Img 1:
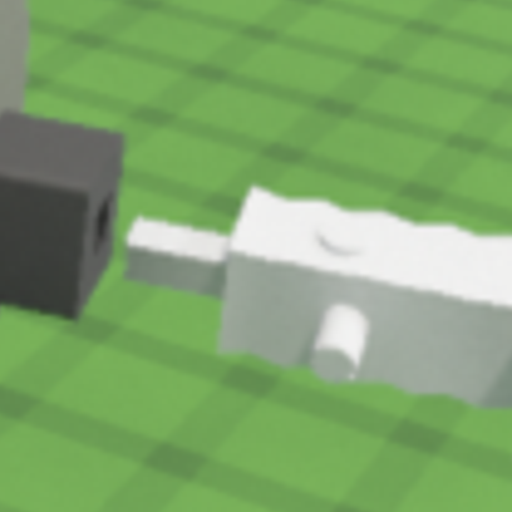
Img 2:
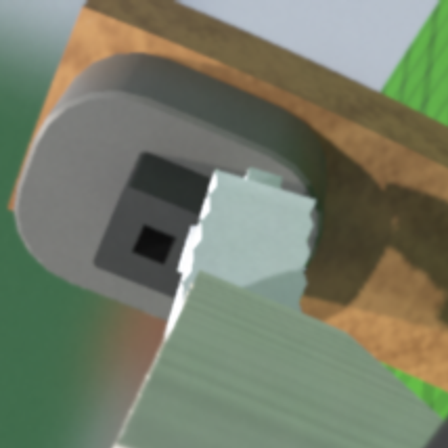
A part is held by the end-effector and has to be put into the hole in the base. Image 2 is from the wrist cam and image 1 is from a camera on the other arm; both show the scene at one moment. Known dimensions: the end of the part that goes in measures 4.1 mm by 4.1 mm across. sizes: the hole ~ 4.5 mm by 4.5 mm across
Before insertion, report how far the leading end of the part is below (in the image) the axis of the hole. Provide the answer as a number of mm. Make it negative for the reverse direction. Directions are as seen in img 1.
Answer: 1.5
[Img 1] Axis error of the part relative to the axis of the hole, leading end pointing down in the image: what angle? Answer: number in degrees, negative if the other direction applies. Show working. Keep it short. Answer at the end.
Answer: Leading end at [130, 249]
30 mm back along its center line: [457, 315]
If it were straight, that would be at [457, 315]
The difference has a component of 0.6 px up in the image
At about 11.27 px/mm, that's 0.6 / 11.27 = 0.1 mm
Its tail end leans asin(0.1 / 30) = 0° that way
=> 0
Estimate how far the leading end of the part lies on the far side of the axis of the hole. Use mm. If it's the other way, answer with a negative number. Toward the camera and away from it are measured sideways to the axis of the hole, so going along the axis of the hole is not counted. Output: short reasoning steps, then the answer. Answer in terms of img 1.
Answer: Img 1: leading end at [130, 249], hole at [101, 225]
Img 2: leading end at [261, 185], hole at [154, 244]
Let g be the gap along the axis, d the offset away from img 1's camera, and s the offset downward in img 1
s ≈ 1.5 mm
In img 1 it looks 3.0 mm out along the axis: 0.98 g + 0.18 d = 3.0
In img 2 it looks -11.0 mm out along the axis: 0.52 g - 0.73 d + 0.44 s = -11.0
Solving: g = 0.1 mm, d = 16.1 mm
=> 16.1
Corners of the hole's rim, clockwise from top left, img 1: [110, 191], [105, 238], [92, 261], [97, 212]
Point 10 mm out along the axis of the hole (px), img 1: [217, 249]
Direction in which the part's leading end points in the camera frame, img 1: [-0.96, -0.19, 0.20]
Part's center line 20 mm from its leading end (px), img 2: [243, 268]
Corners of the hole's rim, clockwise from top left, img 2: [143, 224], [177, 237], [164, 265], [131, 252]
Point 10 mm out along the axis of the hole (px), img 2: [139, 286]
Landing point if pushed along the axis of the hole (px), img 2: [261, 184]
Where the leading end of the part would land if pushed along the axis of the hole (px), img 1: [128, 248]
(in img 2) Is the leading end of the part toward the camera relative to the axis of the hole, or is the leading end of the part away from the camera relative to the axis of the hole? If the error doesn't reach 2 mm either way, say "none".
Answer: Toward
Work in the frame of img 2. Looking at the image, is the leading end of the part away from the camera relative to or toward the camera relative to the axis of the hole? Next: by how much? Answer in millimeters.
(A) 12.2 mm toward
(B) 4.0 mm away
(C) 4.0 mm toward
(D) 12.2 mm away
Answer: A
